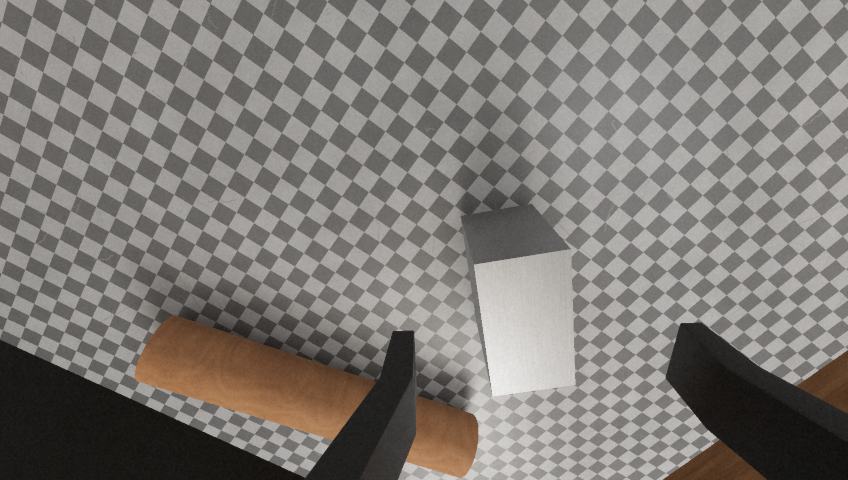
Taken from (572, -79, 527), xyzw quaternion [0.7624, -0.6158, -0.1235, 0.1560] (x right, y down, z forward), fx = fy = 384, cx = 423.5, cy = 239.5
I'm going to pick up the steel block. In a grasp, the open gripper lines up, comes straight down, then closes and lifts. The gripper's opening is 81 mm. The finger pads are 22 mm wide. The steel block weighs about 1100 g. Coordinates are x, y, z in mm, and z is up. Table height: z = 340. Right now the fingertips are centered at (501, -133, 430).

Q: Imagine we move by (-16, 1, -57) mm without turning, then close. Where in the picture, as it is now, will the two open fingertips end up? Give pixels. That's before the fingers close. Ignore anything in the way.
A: (408, 302) and (581, 297)

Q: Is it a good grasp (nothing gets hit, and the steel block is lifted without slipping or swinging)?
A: Yes
